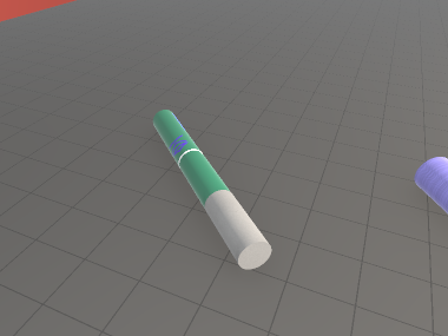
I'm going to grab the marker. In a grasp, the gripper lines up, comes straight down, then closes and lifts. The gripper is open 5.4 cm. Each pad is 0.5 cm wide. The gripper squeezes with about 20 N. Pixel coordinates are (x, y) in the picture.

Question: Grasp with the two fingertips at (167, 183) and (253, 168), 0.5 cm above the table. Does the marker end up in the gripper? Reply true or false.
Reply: true
